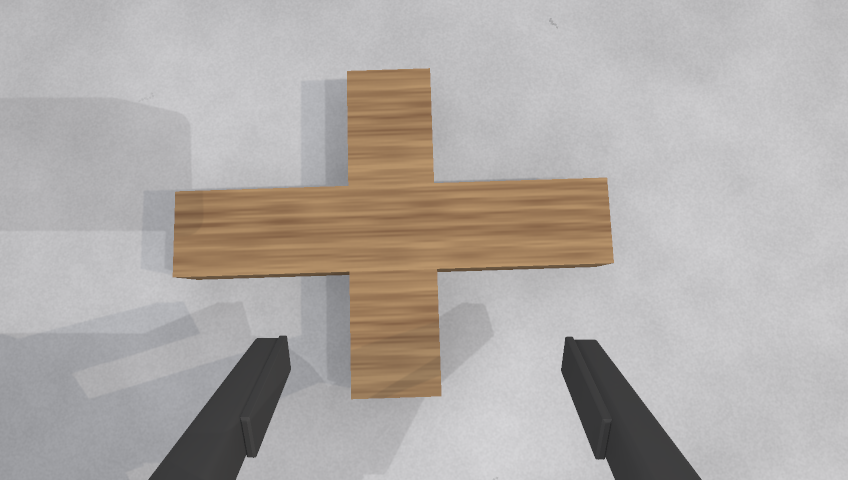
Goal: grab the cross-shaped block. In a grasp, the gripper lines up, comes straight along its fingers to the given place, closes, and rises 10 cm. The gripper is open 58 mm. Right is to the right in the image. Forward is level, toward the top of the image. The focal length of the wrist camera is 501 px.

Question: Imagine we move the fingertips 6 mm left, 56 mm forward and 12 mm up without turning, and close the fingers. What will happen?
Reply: The fingers miss it, and close on air.
